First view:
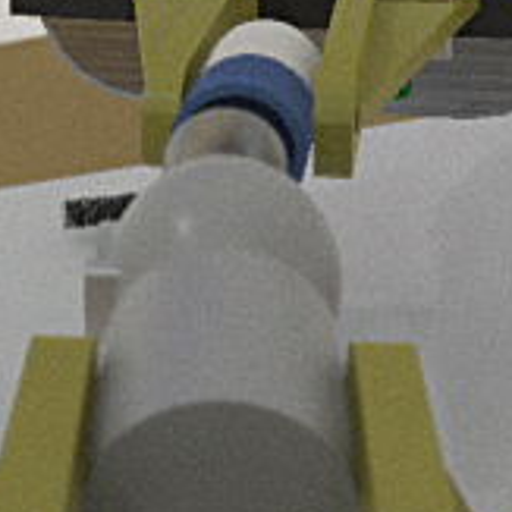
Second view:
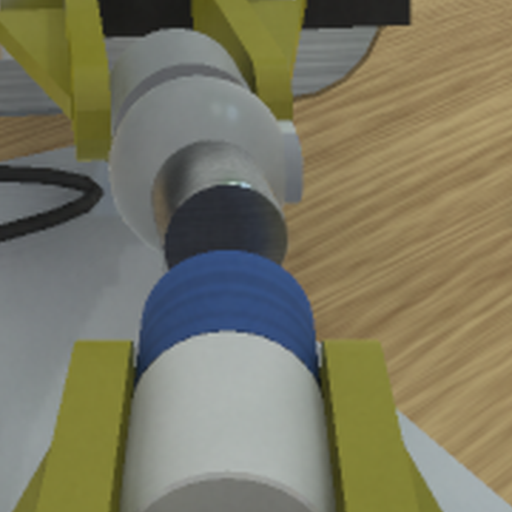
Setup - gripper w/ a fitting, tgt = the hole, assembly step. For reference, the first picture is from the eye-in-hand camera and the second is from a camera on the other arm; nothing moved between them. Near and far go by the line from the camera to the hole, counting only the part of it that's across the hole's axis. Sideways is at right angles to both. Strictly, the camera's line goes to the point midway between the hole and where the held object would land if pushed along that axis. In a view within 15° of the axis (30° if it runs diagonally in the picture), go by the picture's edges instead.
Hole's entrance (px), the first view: [237, 151]
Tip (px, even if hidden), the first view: [225, 163]
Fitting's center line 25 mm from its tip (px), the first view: [223, 282]
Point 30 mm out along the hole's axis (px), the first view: [197, 251]
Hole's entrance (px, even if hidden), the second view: [227, 328]
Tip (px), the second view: [225, 243]
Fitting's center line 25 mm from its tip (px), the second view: [199, 166]
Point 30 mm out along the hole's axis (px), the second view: [227, 188]
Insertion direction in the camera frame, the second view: [0.00, 0.26, -0.97]
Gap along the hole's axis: 12 mm
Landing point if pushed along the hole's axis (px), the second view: [225, 303]
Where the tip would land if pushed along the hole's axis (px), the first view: [238, 130]

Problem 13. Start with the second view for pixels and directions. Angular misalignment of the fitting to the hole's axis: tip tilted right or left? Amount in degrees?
7.4° right

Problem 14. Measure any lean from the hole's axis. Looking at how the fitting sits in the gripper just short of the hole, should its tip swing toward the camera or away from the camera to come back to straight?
Its tip should swing 6.3° away from the camera.

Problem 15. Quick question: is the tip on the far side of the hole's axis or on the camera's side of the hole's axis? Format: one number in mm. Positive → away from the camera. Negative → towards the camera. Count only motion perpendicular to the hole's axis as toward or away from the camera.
-3

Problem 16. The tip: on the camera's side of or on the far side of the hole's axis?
Camera's side

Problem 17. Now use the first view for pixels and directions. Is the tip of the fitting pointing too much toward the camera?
Yes

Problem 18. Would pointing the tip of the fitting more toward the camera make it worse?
Yes
